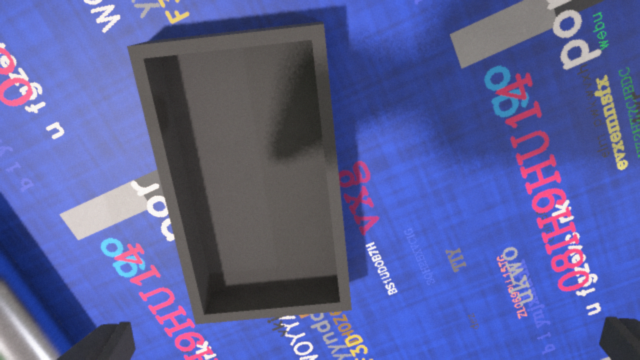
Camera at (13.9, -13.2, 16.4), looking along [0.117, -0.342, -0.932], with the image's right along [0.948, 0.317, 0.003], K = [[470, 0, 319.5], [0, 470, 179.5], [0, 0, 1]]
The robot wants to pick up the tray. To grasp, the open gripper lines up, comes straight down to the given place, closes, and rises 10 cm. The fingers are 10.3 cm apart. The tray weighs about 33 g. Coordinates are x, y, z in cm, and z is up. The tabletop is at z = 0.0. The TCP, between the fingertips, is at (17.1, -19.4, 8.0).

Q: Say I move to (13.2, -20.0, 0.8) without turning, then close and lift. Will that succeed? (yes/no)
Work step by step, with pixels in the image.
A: Open fingertips: (95, 185) and (383, 182)
Their height above the table: 0.8 cm
Way in: clear.
The fingers overlap it by 1.1 cm from their tips.
Width at the pads: 5.9 cm
Once gripped, the pads press on it about 5° from head-on.
Weight: about 33 g
Center of mass: (256, 179), 0.2 cm horizontally from the middle of where it's gripped
The pads can hold that.
Answer: yes

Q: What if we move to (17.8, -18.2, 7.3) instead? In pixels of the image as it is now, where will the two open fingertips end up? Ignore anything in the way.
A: (185, 281) and (637, 277)
